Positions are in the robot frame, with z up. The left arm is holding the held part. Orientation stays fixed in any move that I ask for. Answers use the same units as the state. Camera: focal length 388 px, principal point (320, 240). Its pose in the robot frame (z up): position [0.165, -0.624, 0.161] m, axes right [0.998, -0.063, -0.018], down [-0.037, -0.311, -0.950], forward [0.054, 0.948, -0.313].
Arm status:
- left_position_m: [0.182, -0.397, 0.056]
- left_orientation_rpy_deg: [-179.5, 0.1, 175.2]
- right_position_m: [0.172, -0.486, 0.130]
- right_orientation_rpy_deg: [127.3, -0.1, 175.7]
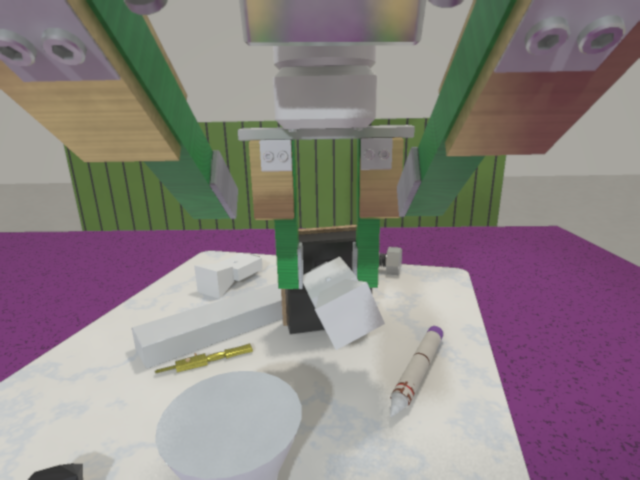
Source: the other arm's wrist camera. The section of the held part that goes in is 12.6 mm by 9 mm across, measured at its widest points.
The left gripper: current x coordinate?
0.182
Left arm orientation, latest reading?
[-179.5, 0.1, 175.2]
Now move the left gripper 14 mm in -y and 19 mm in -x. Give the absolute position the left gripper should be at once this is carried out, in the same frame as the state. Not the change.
[0.163, -0.411, 0.056]
